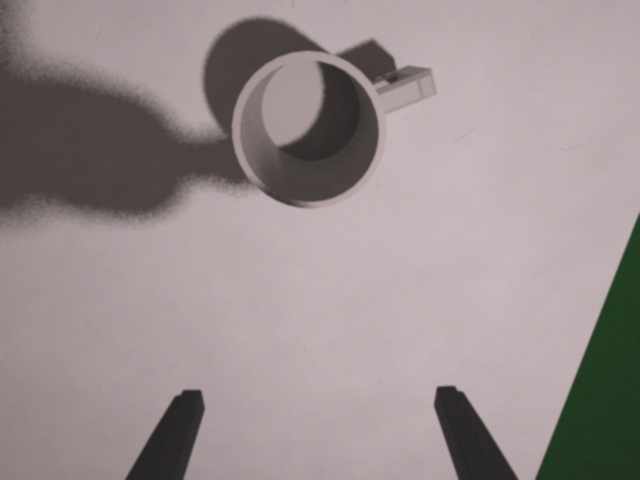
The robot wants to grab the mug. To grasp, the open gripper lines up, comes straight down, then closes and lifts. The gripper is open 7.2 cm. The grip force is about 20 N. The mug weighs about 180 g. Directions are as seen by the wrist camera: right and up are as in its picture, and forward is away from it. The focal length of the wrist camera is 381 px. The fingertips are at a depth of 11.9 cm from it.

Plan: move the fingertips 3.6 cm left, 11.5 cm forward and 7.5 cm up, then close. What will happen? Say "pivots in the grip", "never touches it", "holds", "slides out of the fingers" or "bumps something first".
never touches it

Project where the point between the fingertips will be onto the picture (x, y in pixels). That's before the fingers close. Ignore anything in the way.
(260, 198)

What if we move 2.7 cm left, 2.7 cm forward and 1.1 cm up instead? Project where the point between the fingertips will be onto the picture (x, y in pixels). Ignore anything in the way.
(249, 339)

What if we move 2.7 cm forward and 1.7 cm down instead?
(319, 411)
